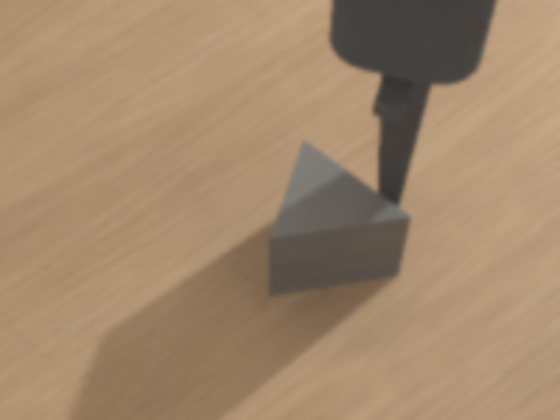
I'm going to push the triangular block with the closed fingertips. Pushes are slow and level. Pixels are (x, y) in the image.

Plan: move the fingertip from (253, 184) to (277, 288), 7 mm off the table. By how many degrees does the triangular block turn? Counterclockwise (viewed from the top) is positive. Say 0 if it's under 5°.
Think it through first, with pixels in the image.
In the image, it goes mostly down.
The center of mass is at (324, 228). Projected to the push's height, it's at (323, 248).
The push's line passes left of the center of mass.
Pushing down, left of the center of mass, turns it counterclockwise.
Answer: 15
